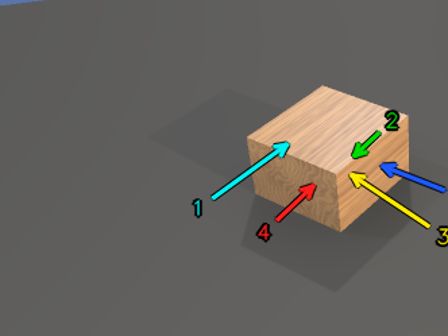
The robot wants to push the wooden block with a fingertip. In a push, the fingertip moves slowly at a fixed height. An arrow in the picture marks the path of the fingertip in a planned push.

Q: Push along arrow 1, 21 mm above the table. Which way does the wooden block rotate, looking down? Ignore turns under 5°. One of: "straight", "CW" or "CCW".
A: CW
